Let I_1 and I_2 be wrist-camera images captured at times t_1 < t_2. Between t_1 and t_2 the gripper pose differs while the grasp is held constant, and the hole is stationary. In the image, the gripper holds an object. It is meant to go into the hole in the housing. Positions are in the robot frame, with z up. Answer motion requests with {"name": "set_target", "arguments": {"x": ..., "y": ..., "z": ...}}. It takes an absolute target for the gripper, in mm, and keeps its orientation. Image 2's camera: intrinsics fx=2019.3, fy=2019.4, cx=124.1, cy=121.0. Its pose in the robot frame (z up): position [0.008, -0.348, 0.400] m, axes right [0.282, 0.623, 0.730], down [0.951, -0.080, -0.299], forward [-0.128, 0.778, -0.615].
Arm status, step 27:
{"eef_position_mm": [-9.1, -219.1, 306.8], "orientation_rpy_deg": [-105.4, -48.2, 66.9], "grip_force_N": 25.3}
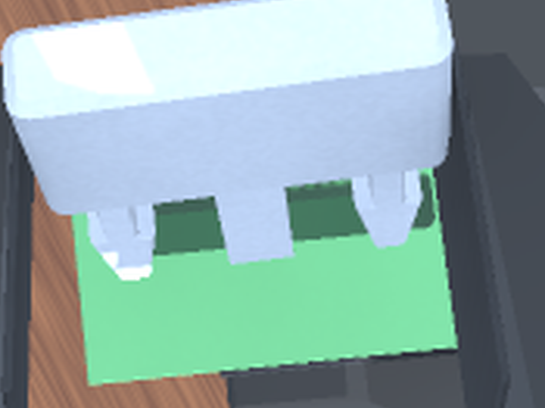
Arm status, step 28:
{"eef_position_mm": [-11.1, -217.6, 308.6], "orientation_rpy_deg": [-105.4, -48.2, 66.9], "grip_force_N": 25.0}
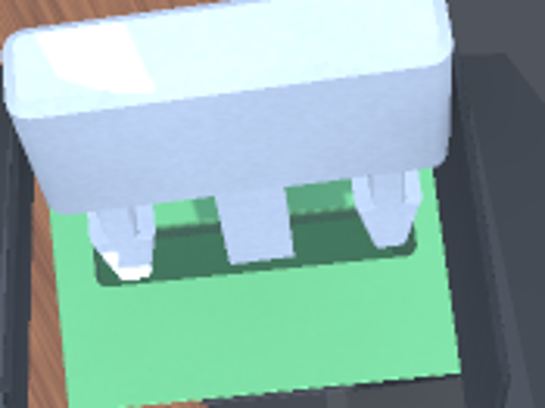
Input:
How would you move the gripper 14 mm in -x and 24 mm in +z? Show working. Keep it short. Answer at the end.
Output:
Now at [-11.1, -217.6, 308.6]
Move by [-14.0, 0.0, 24.0]
x: -11.1 - 14.0 = -25.1
y: -217.6 + 0.0 = -217.6
z: 308.6 + 24.0 = 332.6
=> {"name": "set_target", "arguments": {"x": -25.1, "y": -217.6, "z": 332.6}}
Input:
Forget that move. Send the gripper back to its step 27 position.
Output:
{"name": "set_target", "arguments": {"x": -9.1, "y": -219.1, "z": 306.8}}
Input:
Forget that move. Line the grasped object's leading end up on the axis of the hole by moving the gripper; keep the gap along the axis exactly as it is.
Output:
{"name": "set_target", "arguments": {"x": -11.1, "y": -217.8, "z": 308.3}}
